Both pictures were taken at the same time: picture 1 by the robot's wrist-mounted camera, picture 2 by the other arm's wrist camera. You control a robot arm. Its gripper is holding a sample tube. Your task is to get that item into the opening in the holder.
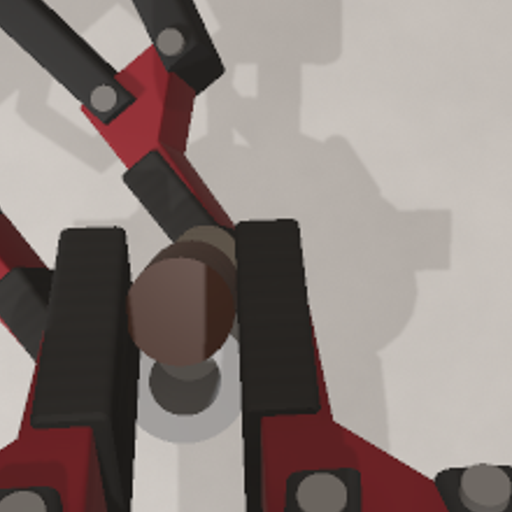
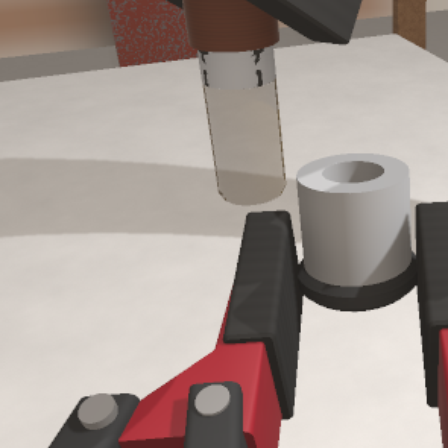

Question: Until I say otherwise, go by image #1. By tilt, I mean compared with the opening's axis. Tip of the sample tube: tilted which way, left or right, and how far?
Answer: 4° to the right
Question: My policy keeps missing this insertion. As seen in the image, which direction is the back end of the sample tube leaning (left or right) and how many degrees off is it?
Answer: Left, 4 degrees
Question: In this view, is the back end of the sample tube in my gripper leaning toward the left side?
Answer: Yes
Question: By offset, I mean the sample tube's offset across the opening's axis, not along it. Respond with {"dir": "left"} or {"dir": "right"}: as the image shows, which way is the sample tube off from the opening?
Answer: {"dir": "right"}
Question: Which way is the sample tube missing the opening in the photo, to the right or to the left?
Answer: It's missing it to the right.
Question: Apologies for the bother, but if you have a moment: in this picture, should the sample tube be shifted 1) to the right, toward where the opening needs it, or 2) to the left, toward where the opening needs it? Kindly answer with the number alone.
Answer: 2
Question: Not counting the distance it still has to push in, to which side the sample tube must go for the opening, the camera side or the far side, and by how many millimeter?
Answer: To the far side, 21 mm.
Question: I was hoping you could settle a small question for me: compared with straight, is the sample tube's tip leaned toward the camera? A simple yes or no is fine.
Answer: No
